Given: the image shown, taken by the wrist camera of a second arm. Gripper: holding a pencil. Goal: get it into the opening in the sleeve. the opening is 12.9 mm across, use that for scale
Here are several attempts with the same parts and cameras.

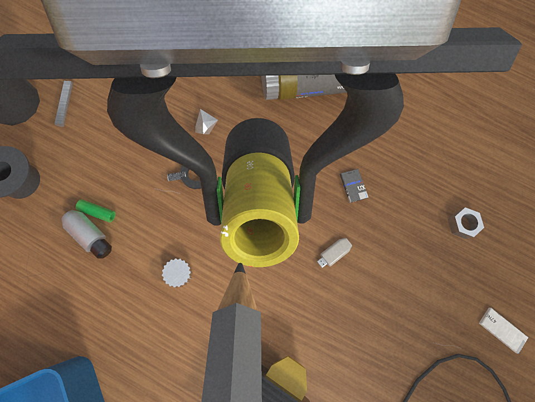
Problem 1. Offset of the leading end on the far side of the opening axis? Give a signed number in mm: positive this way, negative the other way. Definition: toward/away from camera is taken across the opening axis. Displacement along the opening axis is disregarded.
-3.3

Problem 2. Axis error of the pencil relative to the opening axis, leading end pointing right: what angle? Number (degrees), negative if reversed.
1
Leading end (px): [240, 264]
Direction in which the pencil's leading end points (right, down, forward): [-0.02, -0.56, 0.83]

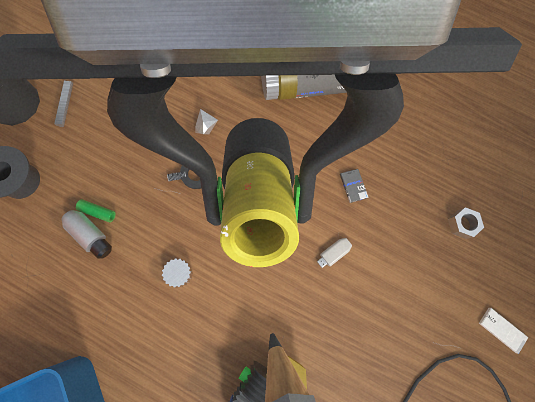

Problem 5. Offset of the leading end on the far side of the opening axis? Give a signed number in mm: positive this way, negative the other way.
4.2

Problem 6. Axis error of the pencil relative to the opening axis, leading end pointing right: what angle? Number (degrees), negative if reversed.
-9
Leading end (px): [272, 334]
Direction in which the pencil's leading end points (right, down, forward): [-0.18, -0.55, 0.82]

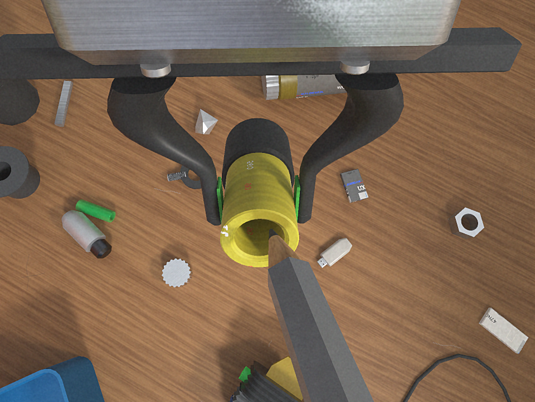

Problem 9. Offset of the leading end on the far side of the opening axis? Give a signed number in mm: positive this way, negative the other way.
-3.7

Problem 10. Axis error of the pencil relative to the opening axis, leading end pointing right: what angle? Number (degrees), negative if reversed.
-12
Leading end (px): [271, 230]
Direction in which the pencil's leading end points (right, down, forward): [-0.23, -0.56, 0.80]

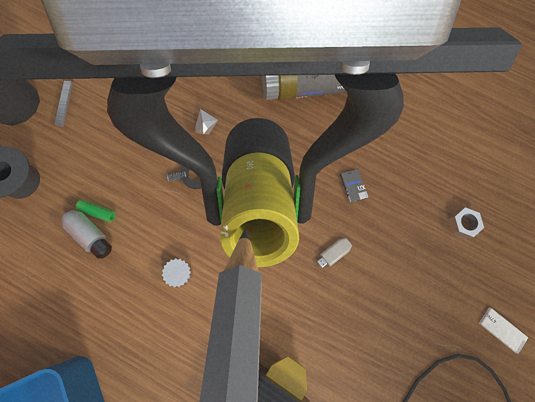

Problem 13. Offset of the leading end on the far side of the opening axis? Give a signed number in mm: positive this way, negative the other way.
-3.4

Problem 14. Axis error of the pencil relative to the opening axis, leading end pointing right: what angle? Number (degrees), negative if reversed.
3
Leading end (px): [245, 231]
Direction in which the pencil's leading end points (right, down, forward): [0.02, -0.64, 0.77]

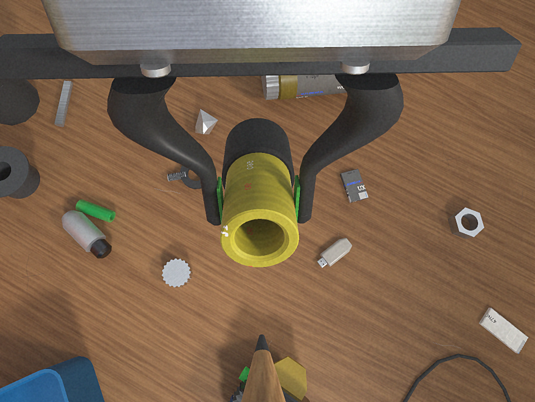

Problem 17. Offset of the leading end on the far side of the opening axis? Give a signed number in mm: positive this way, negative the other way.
0.0

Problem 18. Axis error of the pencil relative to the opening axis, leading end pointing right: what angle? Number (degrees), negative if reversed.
0
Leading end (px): [261, 335]
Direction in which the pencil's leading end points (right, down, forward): [-0.03, -0.61, 0.79]

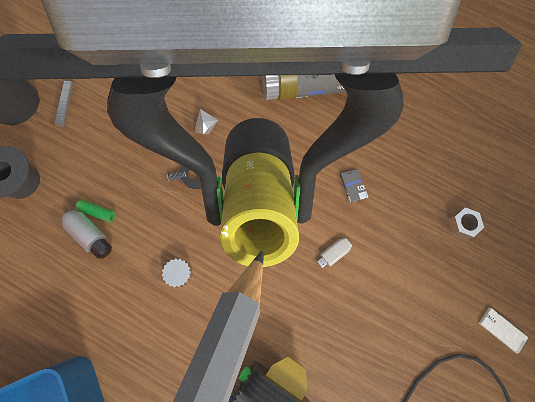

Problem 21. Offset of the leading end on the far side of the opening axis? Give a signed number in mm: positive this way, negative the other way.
3.7

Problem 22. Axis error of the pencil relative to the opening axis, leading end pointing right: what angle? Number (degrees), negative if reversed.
20
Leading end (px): [262, 252]
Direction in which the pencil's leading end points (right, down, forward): [0.31, -0.69, 0.65]

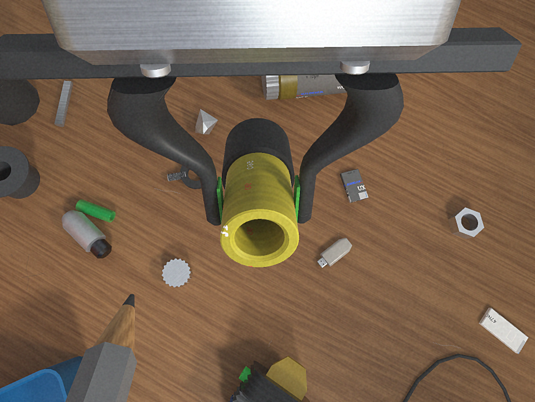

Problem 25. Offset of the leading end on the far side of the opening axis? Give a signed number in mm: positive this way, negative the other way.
11.8

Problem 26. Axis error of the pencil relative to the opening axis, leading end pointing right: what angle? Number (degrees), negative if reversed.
0
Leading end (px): [132, 295]
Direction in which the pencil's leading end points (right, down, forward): [-0.03, -0.61, 0.79]

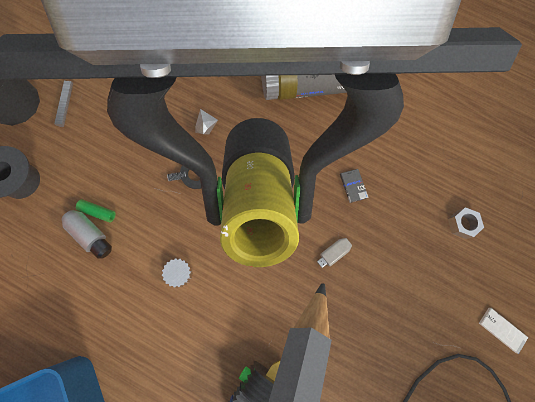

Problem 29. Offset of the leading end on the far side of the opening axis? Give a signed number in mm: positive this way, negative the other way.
7.8

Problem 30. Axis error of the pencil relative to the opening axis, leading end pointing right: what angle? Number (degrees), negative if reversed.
20
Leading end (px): [322, 284]
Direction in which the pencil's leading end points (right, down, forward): [0.31, -0.63, 0.72]
